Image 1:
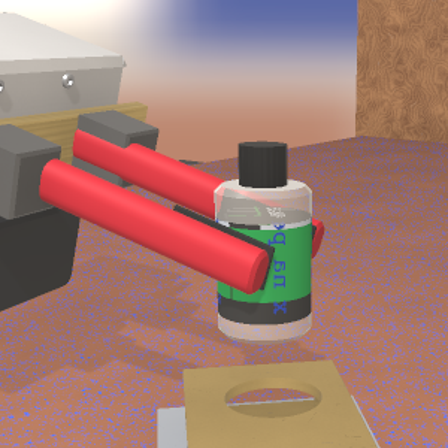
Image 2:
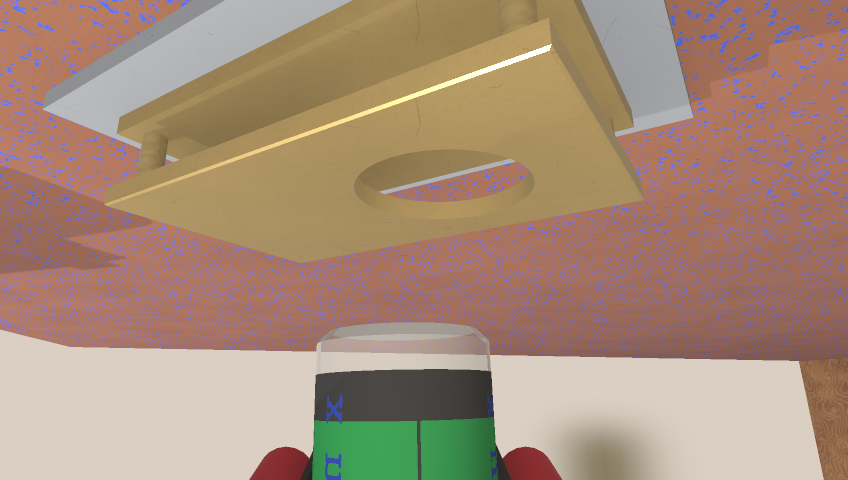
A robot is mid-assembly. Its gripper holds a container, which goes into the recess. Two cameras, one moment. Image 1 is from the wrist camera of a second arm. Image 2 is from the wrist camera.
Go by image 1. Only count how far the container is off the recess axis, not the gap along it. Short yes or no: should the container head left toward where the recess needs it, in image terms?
No
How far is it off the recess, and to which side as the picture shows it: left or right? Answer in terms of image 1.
2.4 mm to the left
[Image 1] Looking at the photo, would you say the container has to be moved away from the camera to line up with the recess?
Yes
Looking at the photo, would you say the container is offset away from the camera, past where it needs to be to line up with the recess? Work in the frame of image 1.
No
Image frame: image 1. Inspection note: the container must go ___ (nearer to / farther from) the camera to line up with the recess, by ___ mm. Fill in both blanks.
Farther from, 7.2 mm
